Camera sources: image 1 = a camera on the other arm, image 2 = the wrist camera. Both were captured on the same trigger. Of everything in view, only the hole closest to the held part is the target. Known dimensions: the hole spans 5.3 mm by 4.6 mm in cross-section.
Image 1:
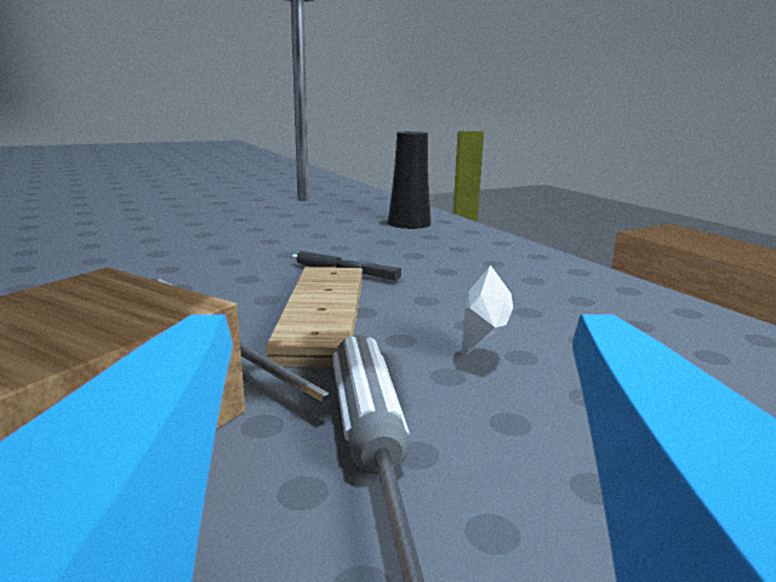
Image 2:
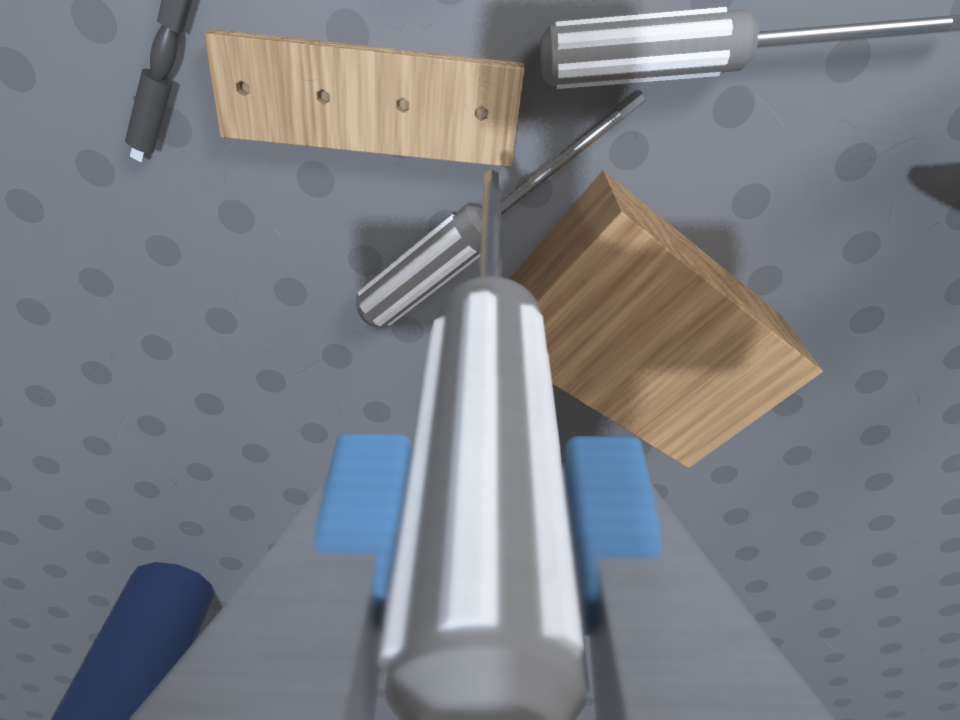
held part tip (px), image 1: (303, 200)
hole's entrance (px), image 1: (313, 332)
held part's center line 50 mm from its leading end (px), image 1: (299, 70)
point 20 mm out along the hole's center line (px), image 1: (311, 291)
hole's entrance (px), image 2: (481, 114)
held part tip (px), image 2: (491, 177)
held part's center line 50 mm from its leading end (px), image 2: (490, 254)
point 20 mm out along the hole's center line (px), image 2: (480, 129)
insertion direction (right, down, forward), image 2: [0.02, -0.59, 0.80]
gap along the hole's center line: 61 mm
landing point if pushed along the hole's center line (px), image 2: (492, 120)
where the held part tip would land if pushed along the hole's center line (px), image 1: (307, 336)
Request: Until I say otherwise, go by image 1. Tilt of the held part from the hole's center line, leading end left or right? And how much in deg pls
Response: 0°
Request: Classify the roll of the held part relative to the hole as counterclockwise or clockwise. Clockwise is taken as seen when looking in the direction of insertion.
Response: counterclockwise
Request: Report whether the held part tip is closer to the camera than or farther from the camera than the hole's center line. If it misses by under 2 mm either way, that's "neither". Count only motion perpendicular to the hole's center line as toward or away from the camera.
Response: closer
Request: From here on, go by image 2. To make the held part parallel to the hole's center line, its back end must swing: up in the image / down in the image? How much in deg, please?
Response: 0°
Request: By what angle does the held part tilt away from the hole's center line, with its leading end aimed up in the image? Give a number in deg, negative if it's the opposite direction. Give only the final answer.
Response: 0
